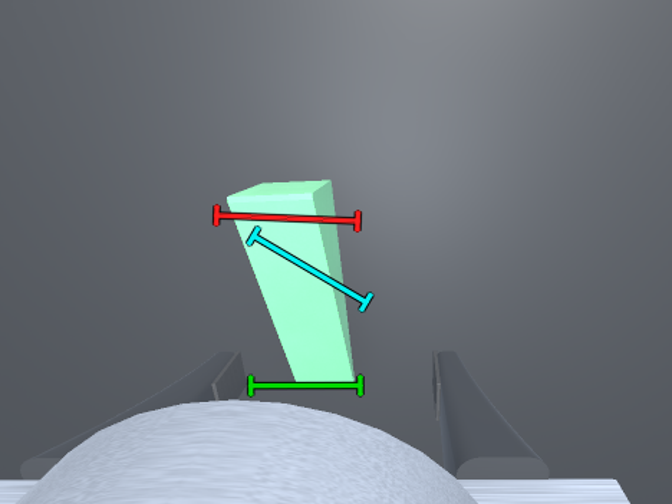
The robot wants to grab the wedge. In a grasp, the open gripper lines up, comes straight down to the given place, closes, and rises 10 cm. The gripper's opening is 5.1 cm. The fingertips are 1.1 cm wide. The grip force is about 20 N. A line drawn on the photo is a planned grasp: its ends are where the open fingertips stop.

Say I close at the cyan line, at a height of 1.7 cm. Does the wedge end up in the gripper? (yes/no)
no
